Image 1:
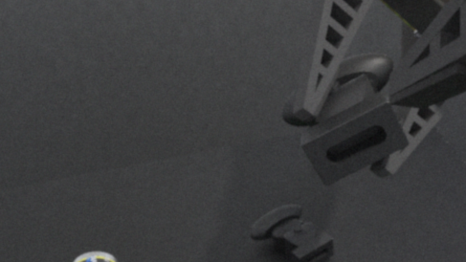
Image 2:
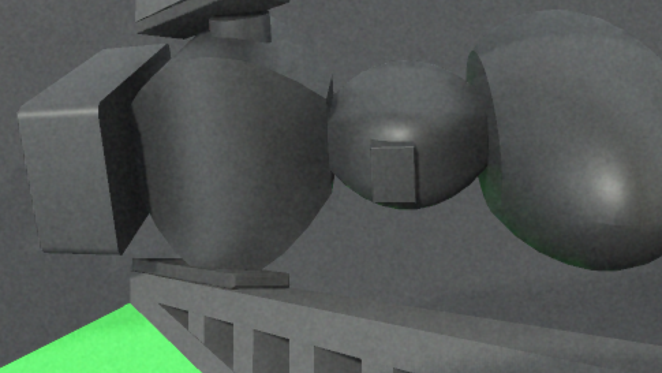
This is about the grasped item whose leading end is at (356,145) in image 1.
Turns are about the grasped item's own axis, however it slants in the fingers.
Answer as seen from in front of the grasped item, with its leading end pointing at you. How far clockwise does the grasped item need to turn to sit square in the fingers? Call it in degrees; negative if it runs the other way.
-24
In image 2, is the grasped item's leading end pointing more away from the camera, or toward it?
Away
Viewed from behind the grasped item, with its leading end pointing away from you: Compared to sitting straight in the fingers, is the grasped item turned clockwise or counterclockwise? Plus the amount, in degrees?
24° counterclockwise
